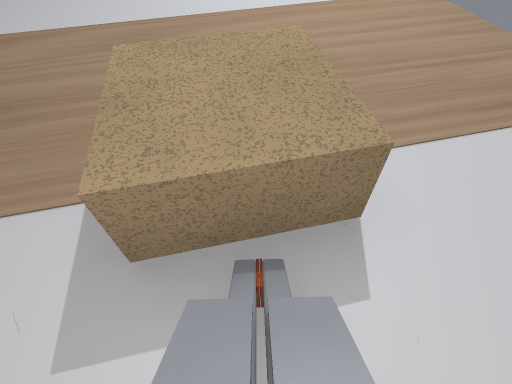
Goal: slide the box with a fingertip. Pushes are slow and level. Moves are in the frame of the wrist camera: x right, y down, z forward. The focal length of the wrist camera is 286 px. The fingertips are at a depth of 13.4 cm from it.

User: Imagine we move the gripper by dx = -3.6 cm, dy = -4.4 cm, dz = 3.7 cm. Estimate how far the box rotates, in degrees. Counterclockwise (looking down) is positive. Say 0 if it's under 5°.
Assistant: -20
